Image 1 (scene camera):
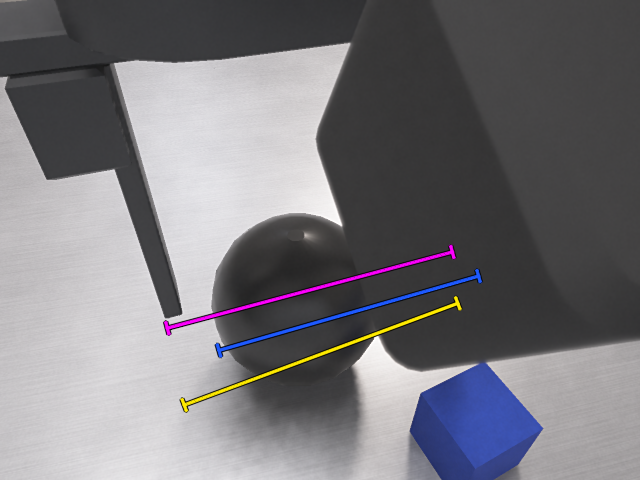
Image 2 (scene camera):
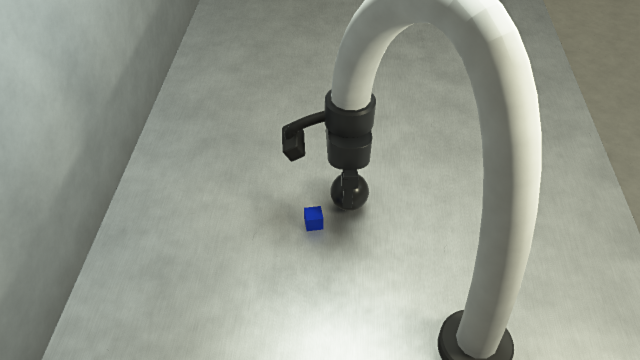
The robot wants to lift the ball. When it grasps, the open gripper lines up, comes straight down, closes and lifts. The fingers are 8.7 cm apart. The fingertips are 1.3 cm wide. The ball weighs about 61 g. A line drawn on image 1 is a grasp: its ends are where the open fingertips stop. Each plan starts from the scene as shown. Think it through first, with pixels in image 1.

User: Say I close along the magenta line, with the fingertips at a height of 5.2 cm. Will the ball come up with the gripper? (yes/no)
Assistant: Open fingertips: (167, 328) and (452, 251)
Way in: clear.
The fingers overlap it by 0.4 cm from their tips.
They meet a corner or a slope.
That's too steep for friction to hold.
Answer: no

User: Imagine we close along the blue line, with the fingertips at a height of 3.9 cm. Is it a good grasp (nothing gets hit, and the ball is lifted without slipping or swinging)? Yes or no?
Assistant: Open fingertips: (218, 350) and (478, 276)
Way in: clear.
The fingers overlap it by 1.6 cm from their tips.
They meet a corner or a slope.
That's too steep for friction to hold.
Answer: No
